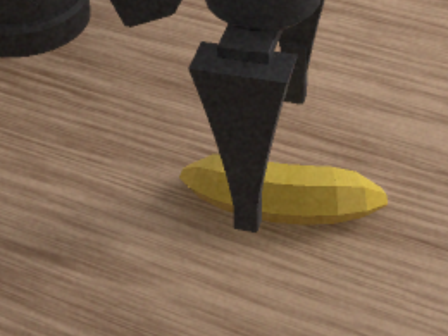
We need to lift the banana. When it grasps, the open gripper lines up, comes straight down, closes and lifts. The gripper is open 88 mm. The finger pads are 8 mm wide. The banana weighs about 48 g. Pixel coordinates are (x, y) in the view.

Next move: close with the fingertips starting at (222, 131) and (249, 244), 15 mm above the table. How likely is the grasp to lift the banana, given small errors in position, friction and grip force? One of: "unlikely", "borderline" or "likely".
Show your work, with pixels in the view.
Way in: clear.
The fingers overlap it by 11 mm from their tips.
They meet a corner or a slope.
That's too steep for friction to hold.
Answer: unlikely
